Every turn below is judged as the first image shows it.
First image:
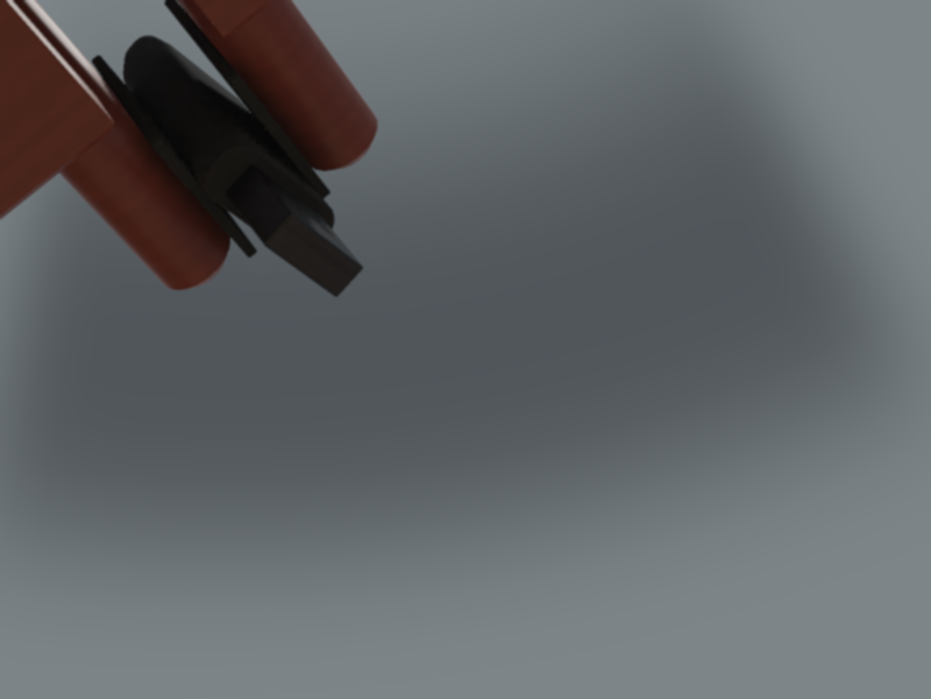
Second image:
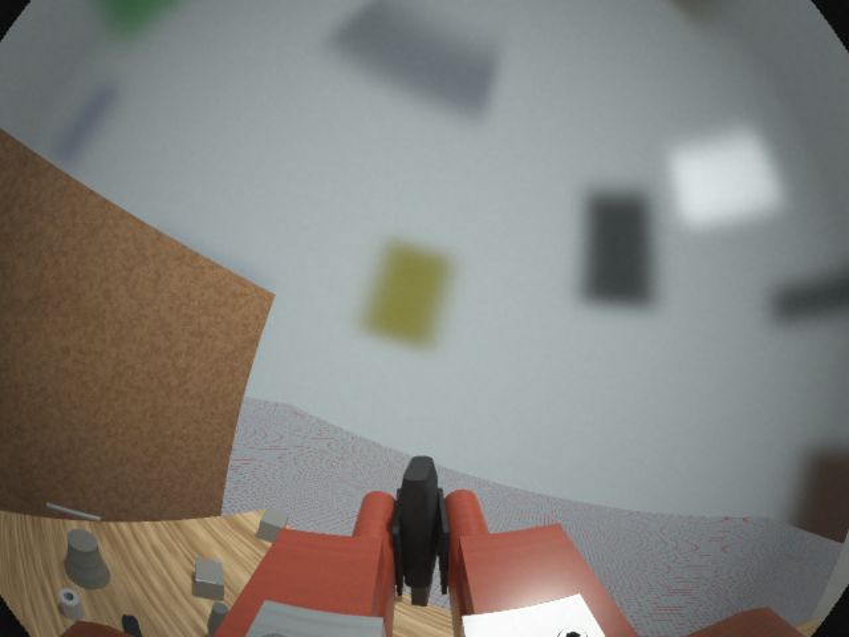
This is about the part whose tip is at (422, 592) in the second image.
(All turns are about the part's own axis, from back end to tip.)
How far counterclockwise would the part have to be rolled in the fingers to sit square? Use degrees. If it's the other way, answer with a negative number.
-11
